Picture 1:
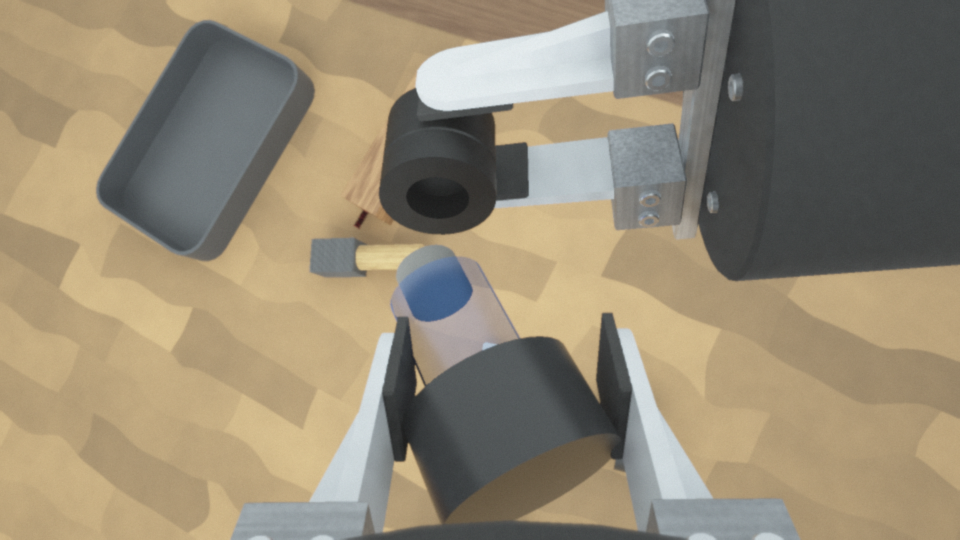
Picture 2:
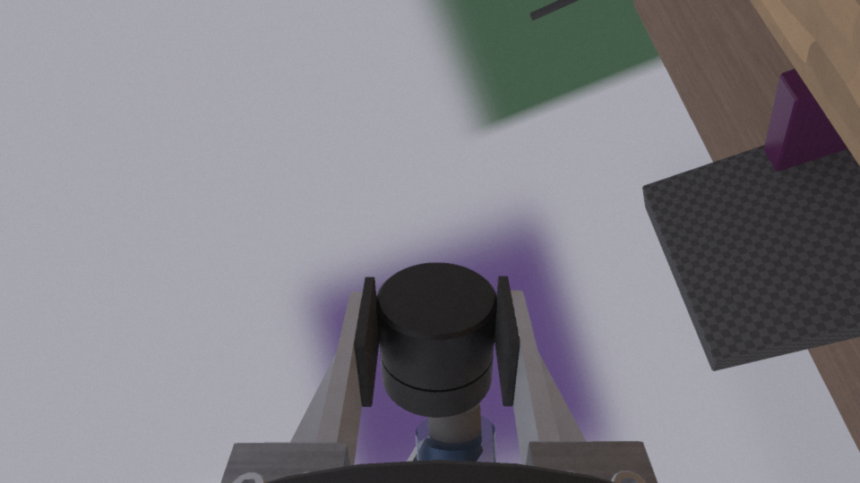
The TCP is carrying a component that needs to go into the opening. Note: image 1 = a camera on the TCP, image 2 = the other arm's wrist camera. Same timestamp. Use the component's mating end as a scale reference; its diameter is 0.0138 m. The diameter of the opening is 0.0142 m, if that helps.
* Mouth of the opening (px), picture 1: (437, 198)
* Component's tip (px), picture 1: (425, 265)
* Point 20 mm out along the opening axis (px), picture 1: (433, 272)
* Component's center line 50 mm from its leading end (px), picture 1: (529, 476)
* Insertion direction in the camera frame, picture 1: [0.00, -0.83, 0.56]
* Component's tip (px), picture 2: (453, 404)
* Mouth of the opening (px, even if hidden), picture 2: (437, 373)
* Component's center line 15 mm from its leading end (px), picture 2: (456, 457)
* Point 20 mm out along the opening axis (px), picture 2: (437, 427)
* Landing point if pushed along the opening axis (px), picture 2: (454, 363)
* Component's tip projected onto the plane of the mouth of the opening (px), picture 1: (428, 212)

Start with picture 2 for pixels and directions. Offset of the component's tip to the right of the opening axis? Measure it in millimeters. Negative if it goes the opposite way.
4.2

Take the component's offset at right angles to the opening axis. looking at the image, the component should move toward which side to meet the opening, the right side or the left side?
the left side

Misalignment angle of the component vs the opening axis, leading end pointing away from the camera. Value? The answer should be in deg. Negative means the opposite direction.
24

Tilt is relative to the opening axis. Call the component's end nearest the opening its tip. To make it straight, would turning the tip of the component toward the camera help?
Yes

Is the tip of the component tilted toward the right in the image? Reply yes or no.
no

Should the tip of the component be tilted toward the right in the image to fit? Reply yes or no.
yes

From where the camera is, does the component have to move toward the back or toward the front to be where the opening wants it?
front

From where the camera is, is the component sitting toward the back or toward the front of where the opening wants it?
back

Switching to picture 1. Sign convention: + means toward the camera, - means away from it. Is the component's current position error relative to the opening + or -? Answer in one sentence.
The error is -.

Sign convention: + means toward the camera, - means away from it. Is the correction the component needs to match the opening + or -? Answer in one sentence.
The correction is +.
